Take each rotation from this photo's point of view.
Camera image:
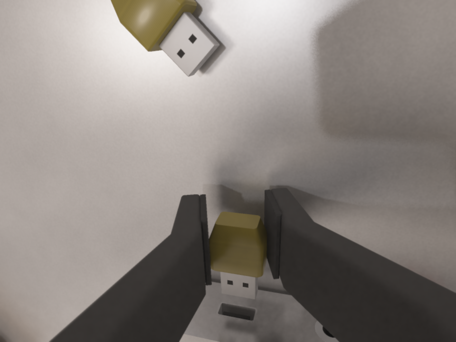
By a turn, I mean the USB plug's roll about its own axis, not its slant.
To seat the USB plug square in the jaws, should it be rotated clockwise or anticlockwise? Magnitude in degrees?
Anticlockwise, 21°
